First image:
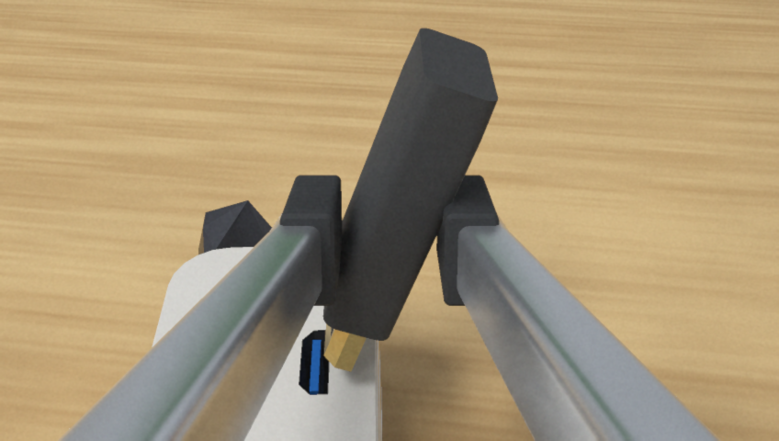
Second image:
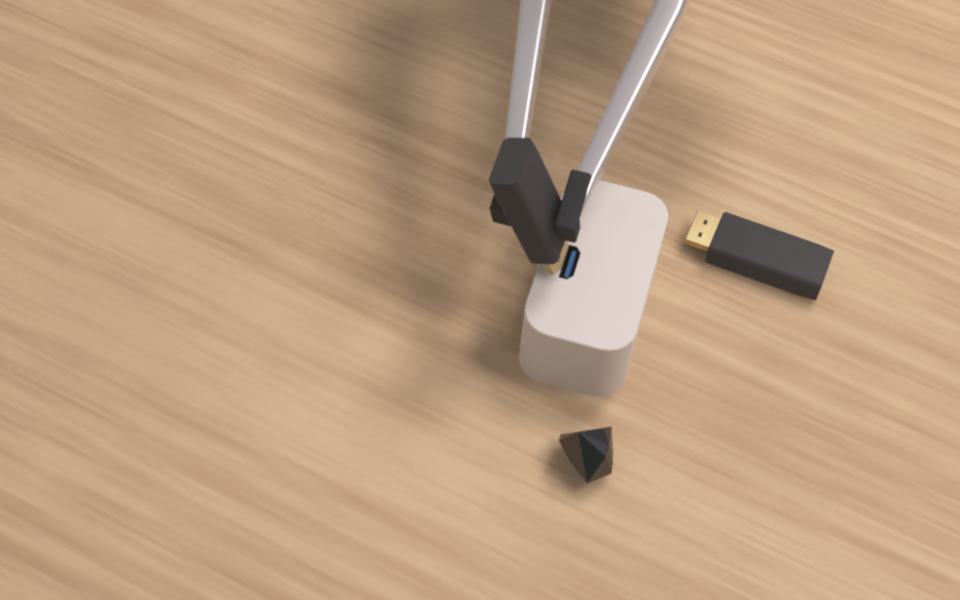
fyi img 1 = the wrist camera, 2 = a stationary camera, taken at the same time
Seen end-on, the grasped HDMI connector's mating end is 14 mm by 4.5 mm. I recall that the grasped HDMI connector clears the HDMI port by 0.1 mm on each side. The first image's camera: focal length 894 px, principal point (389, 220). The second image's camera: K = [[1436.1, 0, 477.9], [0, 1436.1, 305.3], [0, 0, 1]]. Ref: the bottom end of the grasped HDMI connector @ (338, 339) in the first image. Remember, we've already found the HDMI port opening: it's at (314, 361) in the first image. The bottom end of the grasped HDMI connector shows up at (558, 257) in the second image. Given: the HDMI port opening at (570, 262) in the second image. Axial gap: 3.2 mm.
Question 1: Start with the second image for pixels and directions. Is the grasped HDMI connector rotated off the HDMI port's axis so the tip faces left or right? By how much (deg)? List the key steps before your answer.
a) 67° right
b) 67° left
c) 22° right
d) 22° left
Tip at (558, 257)
50 mm back along its center line: (510, 161)
If it were straight, that would be at (572, 160)
The difference has a component of 61.4 px left
At about 3.3 px/mm, that's 61.4 / 3.3 = 18.6 mm
Its top leans asin(18.6 / 50) = 22° that way, so its tip points right
=> c
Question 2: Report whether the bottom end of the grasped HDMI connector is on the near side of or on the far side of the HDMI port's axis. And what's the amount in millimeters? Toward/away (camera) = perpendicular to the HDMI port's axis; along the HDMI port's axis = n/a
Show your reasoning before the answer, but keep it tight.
The second image: tip at (558, 257), HDMI port at (570, 262)
The first image: tip at (338, 339), HDMI port at (314, 361)
Let g be the gap along the axis, d the offset away from the second image's camera, and s the offset to the right in the second image
s ≈ -4.1 mm
In the second image it looks 1.0 mm out along the axis: 0.59 g + 0.81 d + 0.01 s = 1.0
In the first image it looks 3.0 mm out along the axis: 0.69 g - 0.72 d = 3.0
Solving: g = 3.2 mm, d = -1.1 mm
=> Near side, 1.1 mm
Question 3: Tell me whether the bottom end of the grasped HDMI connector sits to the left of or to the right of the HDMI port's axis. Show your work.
Tip at (558, 257), HDMI port at (570, 262)
Gap along the axis ≈ 3.2 mm
Pushed straight in, it lands at (557, 263)
Its miss has a component of 12.4 px left
Scale that way ≈ 3.01 px/mm
Offset = 12.4 / 3.01 = 4.1 mm
=> Left
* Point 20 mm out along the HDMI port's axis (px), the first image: (304, 266)
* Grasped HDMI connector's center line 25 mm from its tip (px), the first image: (391, 215)
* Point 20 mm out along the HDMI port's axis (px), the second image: (576, 226)
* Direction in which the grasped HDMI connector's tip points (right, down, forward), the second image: [0.33, 0.56, 0.76]
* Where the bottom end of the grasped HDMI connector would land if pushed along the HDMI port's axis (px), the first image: (339, 353)
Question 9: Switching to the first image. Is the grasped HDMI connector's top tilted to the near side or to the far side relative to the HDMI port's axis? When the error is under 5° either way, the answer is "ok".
ok
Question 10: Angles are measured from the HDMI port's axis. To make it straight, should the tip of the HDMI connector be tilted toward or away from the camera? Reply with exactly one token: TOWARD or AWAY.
AWAY
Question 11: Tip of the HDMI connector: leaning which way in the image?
Left
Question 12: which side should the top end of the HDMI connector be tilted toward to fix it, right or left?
left
